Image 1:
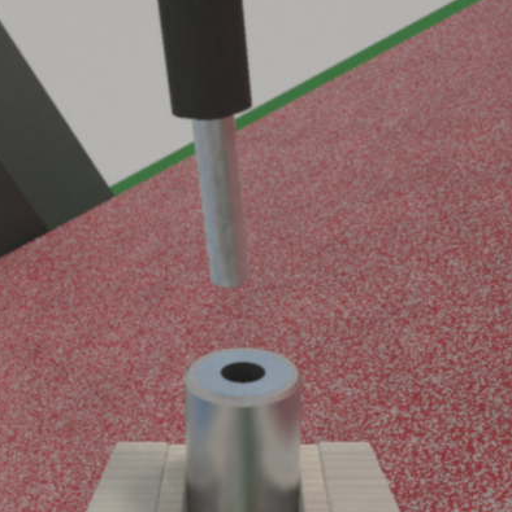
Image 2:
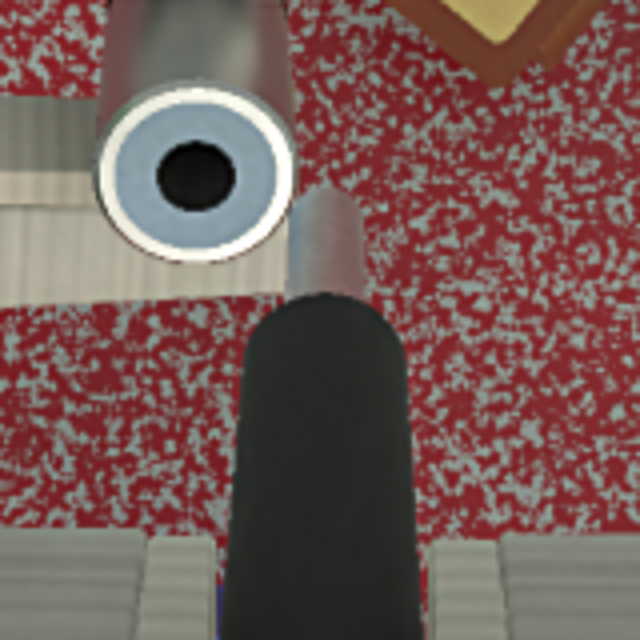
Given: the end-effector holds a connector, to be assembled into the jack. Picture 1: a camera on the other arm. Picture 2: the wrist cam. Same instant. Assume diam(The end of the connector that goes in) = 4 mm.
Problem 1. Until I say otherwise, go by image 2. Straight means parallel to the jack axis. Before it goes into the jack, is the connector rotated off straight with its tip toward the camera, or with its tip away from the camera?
It's rotated with its tip away from the camera.
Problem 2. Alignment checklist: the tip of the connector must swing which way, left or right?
left
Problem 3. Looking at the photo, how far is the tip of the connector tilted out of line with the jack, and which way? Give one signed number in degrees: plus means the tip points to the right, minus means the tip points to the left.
3°
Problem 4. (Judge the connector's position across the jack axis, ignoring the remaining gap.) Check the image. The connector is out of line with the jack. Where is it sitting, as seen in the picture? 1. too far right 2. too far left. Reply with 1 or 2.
1
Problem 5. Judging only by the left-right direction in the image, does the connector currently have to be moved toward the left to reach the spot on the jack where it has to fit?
Yes
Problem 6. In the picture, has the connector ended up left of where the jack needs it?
No
